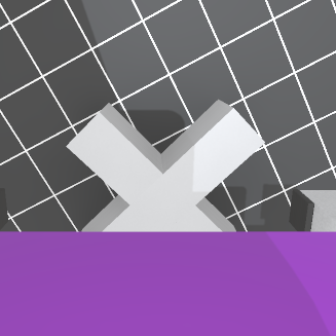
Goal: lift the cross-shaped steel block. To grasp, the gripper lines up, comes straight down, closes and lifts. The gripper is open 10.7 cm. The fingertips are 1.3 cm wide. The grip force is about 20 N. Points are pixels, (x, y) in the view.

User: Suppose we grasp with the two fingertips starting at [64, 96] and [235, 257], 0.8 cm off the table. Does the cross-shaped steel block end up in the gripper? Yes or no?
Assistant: Yes
